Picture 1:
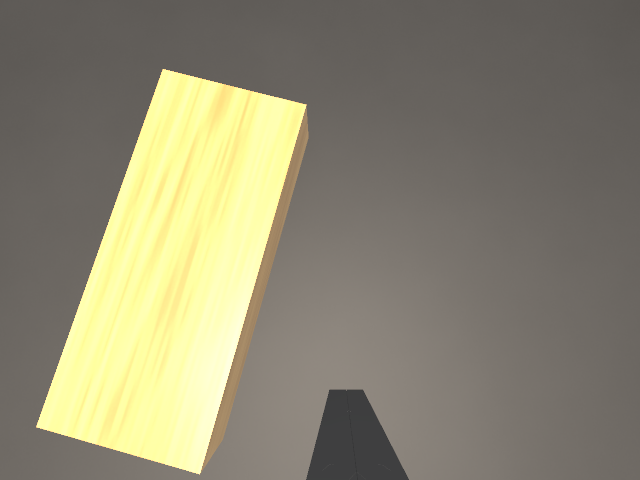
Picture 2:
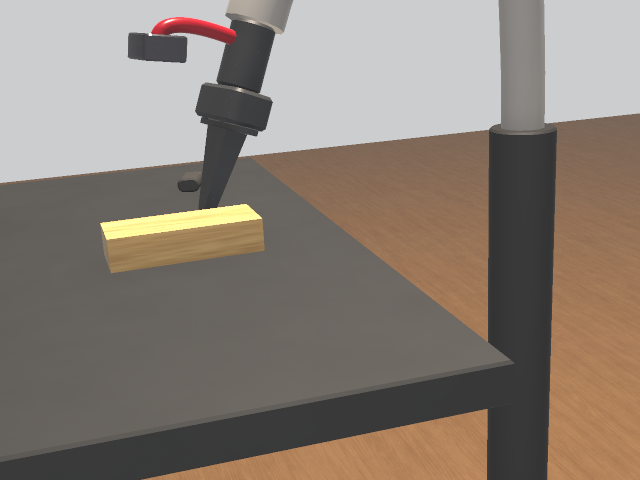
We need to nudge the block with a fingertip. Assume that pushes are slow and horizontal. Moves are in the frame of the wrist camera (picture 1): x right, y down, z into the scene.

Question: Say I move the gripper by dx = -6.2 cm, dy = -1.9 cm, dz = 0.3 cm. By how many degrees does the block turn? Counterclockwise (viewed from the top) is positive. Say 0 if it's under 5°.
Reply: -20

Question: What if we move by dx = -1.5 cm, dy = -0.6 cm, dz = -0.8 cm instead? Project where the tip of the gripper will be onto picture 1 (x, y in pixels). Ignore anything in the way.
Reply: [304, 394]
